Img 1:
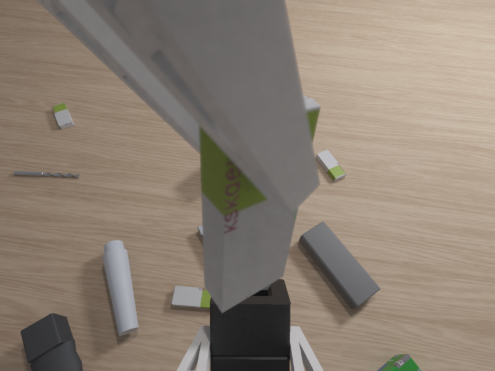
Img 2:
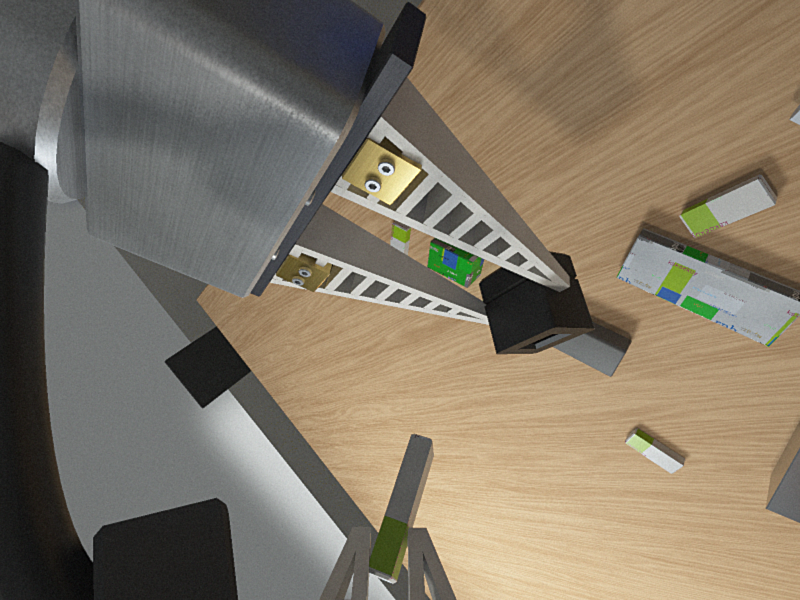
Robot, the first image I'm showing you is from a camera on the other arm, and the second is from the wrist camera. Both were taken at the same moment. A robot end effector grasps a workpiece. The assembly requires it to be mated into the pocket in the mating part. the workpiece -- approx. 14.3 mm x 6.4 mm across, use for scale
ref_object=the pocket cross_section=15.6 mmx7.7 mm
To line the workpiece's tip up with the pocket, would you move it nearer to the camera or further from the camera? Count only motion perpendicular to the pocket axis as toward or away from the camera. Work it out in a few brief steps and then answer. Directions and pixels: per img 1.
Img 1: leading end at [244, 283], pocket at [250, 290]
Img 2: leading end at [423, 443], pocket at [543, 341]
Let g be the gap along the axis, d the offset away from img 1's camera, and s the offset to the right in img 1
s ≈ -1.5 mm
In img 1 it looks 1.2 mm out along the axis: 0.91 g + 0.42 d = 1.2
In img 2 it looks -41.3 mm across the axis (right is positive): 0.64 d - 0.77 s = -41.3
Solving: g = 31.9 mm, d = -66.3 mm
So: further
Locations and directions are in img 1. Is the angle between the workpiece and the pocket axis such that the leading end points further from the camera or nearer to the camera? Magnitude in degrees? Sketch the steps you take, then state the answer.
If it were straight, the workpiece would be seen about 66° from end-on
It's seen about 36° from end-on
Its back end leans 66 - 36 = 30° nearer to the camera, so its leading end points further from the camera
So: further, 30 degrees
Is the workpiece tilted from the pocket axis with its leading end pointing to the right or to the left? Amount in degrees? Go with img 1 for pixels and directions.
left, 4 degrees
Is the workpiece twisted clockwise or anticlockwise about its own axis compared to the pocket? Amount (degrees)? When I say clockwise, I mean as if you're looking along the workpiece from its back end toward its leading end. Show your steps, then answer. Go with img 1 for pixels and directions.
Across its leading end, its midline runs from [216, 299] to [269, 269]
Matched to the pocket, that would run from [212, 281] to [277, 285]
So it's rolled about 37° anticlockwise
So: anticlockwise, 37 degrees
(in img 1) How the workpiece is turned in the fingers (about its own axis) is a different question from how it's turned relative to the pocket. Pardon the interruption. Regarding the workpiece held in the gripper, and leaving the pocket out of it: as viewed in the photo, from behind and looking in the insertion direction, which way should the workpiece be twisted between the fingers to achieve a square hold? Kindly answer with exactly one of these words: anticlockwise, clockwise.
clockwise
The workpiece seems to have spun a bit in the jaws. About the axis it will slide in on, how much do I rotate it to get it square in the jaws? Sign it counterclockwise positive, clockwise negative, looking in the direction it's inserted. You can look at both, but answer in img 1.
-7°
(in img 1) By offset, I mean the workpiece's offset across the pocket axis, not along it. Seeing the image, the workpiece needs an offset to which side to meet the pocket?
The right
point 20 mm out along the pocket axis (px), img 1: [250, 245]
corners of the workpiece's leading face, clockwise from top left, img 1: [209, 289], [262, 261], [277, 277], [223, 310]
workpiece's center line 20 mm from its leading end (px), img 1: [252, 204]
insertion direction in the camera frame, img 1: [0.00, 1.00, 0.08]
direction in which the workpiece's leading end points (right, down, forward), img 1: [-0.07, 0.82, 0.57]
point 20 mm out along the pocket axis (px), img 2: [558, 391]
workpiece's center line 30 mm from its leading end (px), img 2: [389, 551]
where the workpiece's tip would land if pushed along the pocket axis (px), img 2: [405, 340]
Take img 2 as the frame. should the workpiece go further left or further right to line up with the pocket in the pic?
further right
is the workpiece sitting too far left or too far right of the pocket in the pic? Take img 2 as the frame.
too far left
